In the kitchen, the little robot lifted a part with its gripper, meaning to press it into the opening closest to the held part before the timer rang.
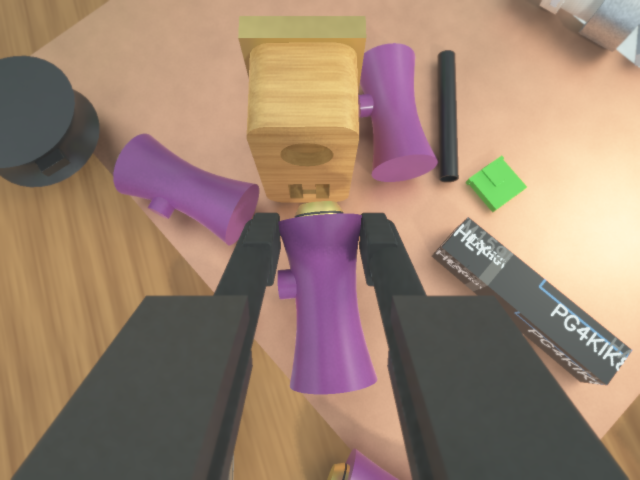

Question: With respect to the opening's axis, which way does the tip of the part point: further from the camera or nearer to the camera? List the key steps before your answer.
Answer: If it were straight, the part would be seen about 71° from end-on
It's seen about 81° from end-on
Its tail end leans 81 - 71 = 10° further from the camera, so its tip points nearer to the camera
Final answer: nearer

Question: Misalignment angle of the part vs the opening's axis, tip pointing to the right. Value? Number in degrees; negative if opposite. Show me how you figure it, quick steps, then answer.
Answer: Tip at (318, 204)
50 mm back along its center line: (330, 342)
If it were straight, that would be at (318, 344)
The difference has a component of 12.3 px to the right
At about 2.86 px/mm, that's 12.3 / 2.86 = 4.3 mm
Its tail end leans asin(4.3 / 50) = 5° that way, so its tip points to the left
Final answer: -5
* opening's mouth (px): (306, 155)
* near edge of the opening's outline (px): (306, 143)
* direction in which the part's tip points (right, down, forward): [-0.09, -0.99, 0.07]
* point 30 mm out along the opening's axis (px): (306, 231)
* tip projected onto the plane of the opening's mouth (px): (318, 153)
